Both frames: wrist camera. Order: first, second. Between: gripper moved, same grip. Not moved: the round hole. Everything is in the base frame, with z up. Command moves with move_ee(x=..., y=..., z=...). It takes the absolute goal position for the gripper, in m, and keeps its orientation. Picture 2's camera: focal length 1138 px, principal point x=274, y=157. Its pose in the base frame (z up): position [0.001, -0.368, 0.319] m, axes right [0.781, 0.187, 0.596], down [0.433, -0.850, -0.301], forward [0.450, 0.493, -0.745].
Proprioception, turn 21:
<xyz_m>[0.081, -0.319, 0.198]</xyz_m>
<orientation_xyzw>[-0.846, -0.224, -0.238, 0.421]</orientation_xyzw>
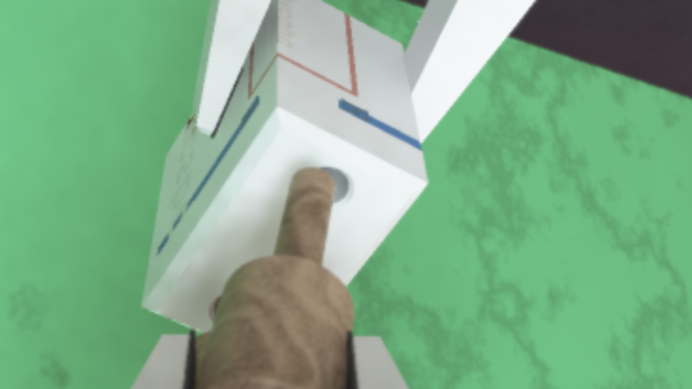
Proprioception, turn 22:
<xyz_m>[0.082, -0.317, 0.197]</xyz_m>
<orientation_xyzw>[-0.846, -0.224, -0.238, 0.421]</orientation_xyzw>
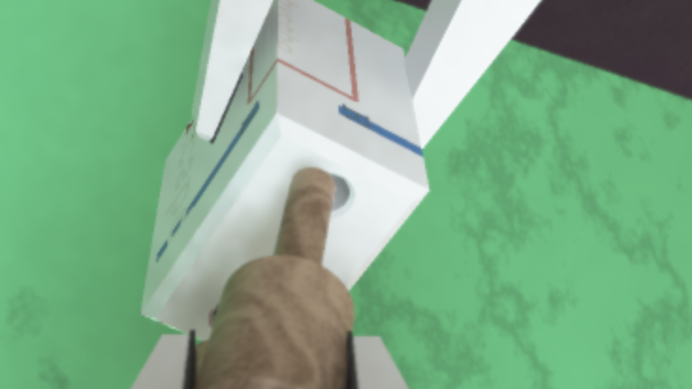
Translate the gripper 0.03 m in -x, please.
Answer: move_ee(x=0.052, y=-0.317, z=0.197)
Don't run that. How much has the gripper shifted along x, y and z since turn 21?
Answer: [0.001, 0.002, -0.001]
